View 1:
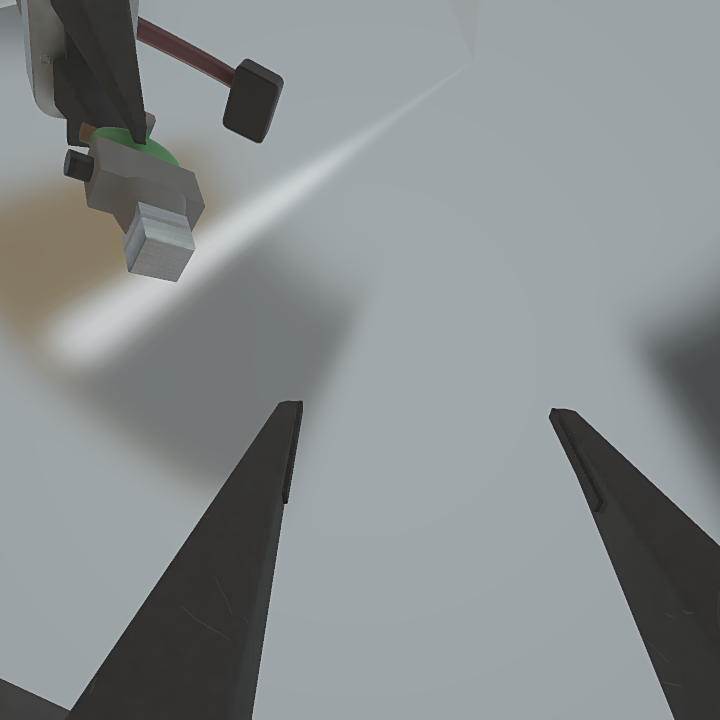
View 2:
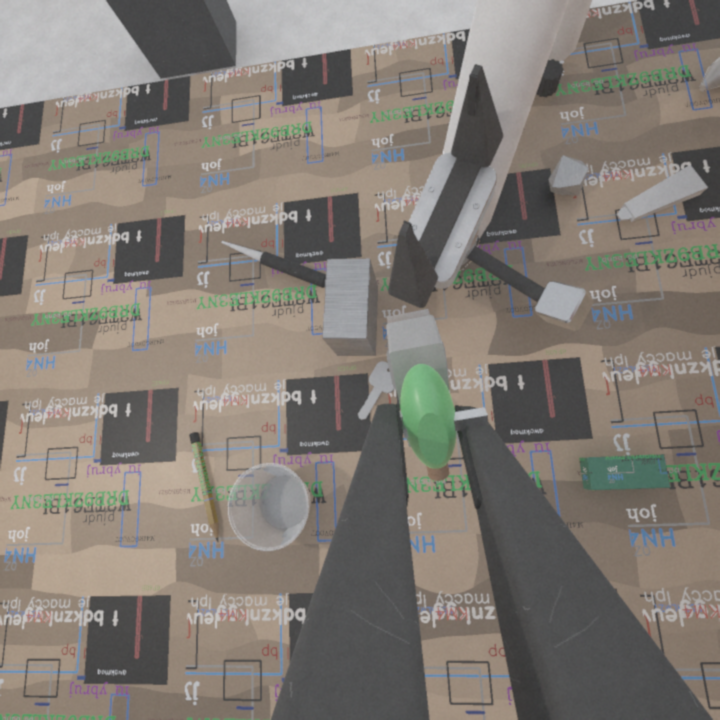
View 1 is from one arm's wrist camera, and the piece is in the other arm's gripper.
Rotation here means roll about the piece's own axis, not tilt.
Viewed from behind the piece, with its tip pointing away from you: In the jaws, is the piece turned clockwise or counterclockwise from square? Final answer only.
Counterclockwise
